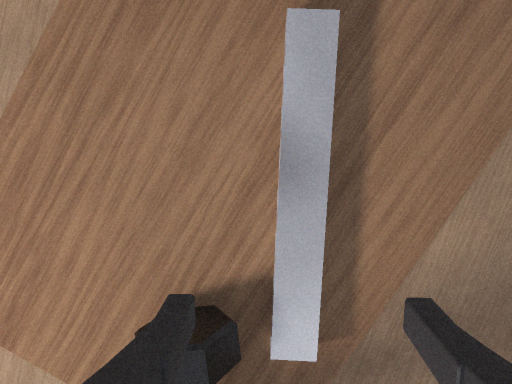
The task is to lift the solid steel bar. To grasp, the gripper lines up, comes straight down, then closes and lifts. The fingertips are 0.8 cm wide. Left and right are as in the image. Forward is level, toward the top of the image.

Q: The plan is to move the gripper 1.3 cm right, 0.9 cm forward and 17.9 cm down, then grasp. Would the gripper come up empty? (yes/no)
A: no

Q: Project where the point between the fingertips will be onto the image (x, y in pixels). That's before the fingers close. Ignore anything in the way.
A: [299, 192]

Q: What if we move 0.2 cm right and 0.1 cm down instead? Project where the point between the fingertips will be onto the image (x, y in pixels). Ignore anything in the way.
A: [306, 311]

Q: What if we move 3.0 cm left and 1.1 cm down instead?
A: [206, 297]

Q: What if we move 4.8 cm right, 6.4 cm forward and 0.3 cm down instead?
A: [468, 99]

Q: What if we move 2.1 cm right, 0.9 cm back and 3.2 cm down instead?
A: [348, 300]

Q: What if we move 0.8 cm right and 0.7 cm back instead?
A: [325, 333]

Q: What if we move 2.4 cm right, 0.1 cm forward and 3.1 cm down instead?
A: [356, 273]

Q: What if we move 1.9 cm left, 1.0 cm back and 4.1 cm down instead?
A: [245, 291]
